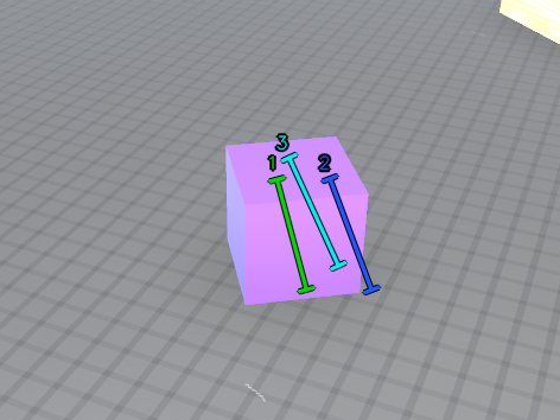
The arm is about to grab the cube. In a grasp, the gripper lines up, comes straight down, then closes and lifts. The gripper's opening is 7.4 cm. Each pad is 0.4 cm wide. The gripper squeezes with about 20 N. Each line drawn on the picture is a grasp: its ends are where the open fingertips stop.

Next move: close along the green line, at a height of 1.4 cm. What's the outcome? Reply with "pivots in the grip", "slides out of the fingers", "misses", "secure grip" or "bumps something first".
secure grip
